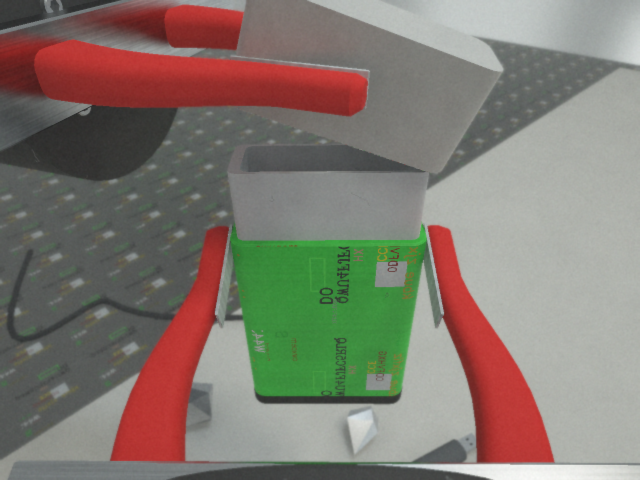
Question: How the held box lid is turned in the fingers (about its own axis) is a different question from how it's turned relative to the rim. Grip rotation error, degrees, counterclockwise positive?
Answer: +13.2°
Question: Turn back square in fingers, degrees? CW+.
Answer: +13.2°
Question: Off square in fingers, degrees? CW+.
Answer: -13.2°
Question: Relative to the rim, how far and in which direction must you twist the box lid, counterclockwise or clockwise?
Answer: Twist it 3.3° counterclockwise.
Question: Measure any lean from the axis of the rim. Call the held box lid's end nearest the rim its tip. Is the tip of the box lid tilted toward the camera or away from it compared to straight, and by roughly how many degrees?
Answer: Away from the camera, 5.8°
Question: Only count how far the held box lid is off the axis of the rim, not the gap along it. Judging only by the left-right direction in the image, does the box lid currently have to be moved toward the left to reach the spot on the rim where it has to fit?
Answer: Yes
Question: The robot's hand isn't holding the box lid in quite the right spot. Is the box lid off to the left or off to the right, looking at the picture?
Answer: It's off to the right.
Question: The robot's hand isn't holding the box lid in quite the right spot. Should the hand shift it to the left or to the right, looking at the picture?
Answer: It should shift it to the left.
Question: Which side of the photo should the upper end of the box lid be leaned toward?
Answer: The left.
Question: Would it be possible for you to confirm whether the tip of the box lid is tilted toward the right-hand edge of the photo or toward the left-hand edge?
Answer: It is tilted toward the left-hand edge.
